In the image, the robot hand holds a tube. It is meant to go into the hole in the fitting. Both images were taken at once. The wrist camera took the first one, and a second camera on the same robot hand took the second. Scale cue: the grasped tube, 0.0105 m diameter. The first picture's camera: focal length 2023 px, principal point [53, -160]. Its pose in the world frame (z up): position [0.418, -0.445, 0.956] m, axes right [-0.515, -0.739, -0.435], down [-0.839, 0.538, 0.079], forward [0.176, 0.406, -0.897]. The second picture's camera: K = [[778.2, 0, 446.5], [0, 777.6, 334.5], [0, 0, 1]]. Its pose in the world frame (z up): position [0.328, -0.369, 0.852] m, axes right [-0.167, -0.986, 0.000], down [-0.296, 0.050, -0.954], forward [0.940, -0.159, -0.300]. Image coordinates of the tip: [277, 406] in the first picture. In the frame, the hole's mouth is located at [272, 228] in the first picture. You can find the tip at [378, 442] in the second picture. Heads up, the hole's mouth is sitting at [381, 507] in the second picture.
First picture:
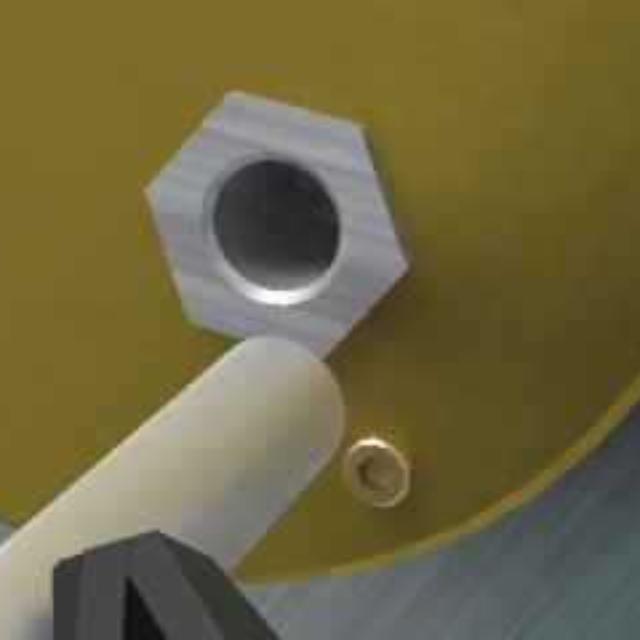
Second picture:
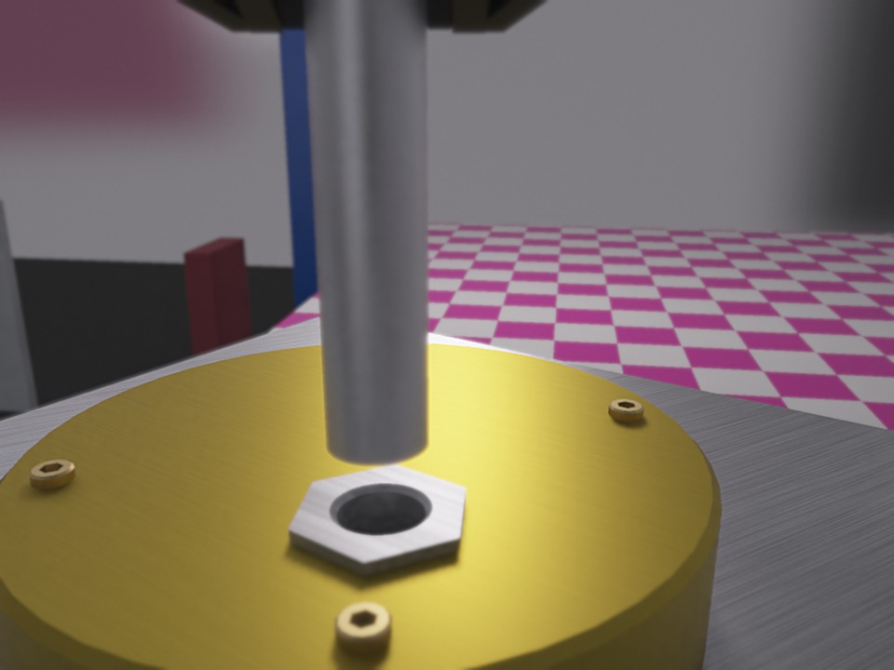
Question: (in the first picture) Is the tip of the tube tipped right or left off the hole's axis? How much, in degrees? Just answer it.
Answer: 0 degrees

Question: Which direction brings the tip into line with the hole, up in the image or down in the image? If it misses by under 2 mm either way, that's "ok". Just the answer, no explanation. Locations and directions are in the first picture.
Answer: up

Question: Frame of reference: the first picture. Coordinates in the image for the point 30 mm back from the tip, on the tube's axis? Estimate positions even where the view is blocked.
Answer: [110, 569]

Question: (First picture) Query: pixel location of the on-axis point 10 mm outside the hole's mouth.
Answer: [227, 261]

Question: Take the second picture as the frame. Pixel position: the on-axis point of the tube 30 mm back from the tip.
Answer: [369, 141]

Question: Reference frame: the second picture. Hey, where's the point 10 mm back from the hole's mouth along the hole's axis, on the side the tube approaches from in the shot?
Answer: [379, 431]

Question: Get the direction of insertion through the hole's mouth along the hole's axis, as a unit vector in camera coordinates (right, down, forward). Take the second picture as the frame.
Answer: [0.00, 0.95, 0.30]

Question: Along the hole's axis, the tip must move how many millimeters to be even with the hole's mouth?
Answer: 13.6 mm

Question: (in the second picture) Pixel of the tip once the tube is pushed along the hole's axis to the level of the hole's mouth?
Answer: [381, 558]

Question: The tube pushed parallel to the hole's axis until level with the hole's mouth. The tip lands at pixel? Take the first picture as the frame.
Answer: [334, 350]

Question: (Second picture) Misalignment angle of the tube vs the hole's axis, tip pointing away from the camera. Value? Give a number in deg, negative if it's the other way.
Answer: 0
